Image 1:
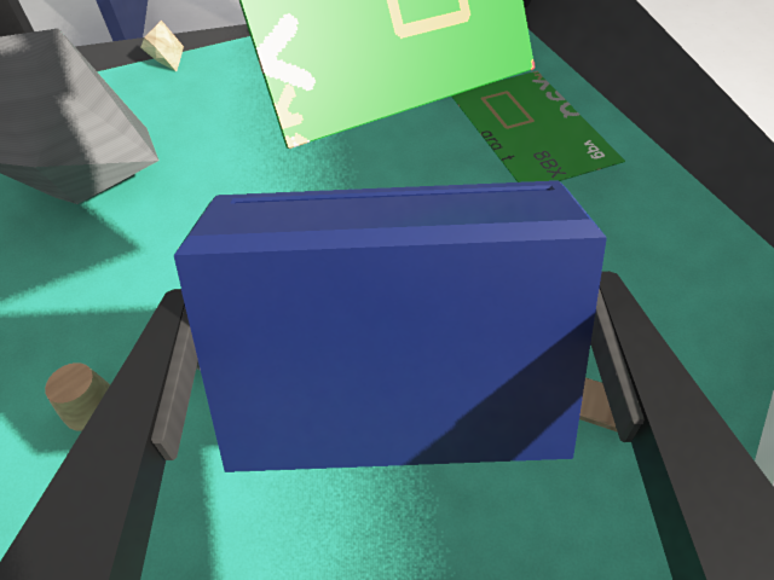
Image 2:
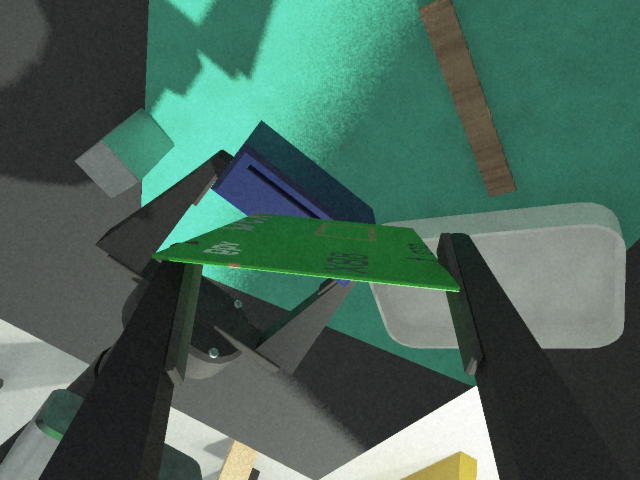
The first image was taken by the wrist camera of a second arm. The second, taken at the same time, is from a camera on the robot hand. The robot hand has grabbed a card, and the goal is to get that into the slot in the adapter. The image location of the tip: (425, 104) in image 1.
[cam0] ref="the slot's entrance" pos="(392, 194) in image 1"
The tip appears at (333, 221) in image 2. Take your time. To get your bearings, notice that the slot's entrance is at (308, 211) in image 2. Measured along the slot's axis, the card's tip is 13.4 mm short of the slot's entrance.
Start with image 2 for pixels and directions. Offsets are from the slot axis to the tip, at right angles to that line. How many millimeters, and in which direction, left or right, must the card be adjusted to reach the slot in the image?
9 mm, left

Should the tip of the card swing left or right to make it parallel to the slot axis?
Left

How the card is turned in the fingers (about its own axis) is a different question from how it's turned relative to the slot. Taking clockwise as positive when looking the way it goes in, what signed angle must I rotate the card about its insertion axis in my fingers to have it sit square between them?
-7°

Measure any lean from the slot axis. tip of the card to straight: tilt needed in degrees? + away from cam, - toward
-15°

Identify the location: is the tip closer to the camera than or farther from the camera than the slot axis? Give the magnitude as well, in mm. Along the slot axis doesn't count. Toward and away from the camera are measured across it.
2 mm closer

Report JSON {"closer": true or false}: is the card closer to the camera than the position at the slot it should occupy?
{"closer": true}

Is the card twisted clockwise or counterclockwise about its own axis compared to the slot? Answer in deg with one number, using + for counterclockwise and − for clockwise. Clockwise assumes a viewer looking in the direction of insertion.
+35

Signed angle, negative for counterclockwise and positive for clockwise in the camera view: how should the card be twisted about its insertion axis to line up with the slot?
35°
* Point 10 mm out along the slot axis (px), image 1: (390, 136)
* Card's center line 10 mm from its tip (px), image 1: (410, 43)
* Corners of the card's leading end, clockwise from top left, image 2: (260, 213), (408, 227), (408, 230), (260, 215)
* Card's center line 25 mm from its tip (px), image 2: (328, 230)
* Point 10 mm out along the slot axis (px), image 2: (307, 221)
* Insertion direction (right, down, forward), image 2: [0.02, -0.40, 0.92]
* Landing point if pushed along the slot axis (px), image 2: (333, 208)
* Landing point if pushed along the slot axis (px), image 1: (425, 179)

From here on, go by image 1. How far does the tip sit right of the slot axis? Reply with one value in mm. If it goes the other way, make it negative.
+6

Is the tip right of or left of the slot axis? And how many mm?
6 mm right
